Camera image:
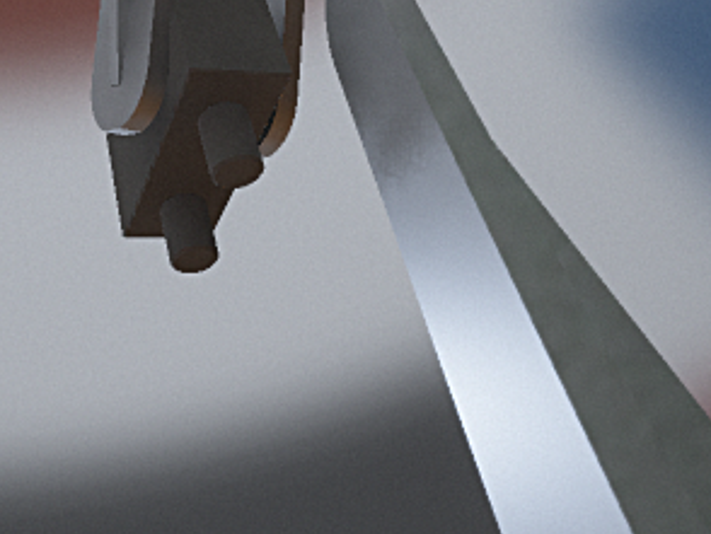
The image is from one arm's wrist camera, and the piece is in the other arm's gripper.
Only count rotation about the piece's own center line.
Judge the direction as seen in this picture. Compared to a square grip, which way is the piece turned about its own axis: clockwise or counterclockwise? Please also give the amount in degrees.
counterclockwise, 14 deg

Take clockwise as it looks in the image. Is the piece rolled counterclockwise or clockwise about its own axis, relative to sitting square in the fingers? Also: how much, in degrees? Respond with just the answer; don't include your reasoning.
counterclockwise, 14 deg

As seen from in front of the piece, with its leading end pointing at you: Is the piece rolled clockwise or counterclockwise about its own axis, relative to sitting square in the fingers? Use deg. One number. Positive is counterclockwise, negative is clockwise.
14
